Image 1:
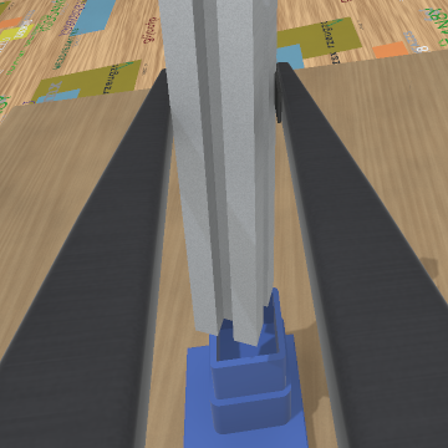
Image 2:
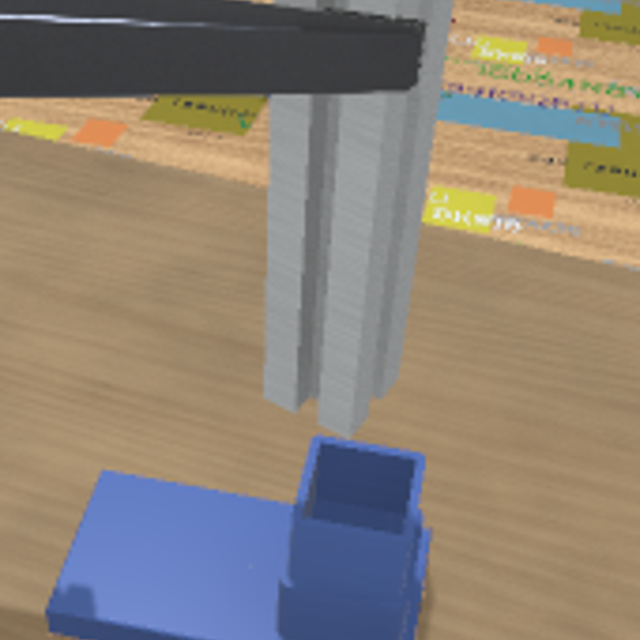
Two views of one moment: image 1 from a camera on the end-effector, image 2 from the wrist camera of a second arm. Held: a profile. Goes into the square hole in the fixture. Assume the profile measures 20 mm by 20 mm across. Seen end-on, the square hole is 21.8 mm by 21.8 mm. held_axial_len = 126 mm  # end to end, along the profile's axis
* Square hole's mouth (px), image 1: (246, 325)
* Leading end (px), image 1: (235, 307)
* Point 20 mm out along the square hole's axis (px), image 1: (244, 291)
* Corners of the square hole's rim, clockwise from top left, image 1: (216, 299), (273, 292), (279, 352), (216, 361)
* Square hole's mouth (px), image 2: (360, 487)
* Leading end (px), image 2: (331, 388)
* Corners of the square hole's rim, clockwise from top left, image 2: (320, 442), (416, 459), (403, 535), (301, 516)
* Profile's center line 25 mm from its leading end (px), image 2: (339, 297)
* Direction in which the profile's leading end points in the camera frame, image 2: [-0.01, 0.63, 0.77]
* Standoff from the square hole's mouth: 26.0 mm
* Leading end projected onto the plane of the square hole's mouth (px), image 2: (323, 470)
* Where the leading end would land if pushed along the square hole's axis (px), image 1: (239, 351)
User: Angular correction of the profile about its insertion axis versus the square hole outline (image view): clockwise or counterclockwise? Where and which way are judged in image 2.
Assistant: counterclockwise
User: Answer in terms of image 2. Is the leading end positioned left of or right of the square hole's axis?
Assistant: Left
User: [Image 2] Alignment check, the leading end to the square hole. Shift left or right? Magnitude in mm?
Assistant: 8.4 mm right
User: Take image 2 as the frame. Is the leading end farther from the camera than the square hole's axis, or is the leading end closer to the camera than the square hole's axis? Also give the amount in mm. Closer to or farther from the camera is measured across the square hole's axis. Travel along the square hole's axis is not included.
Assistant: 3.6 mm farther
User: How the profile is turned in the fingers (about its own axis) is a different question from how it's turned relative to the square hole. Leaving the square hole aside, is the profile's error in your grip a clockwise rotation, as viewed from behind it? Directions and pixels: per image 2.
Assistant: Yes
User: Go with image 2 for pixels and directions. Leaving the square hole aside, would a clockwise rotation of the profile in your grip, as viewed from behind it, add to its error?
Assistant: Yes
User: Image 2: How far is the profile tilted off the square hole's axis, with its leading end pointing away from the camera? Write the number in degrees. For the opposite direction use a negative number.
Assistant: 1
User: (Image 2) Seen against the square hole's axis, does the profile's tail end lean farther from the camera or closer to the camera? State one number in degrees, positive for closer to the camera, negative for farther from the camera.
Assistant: 1
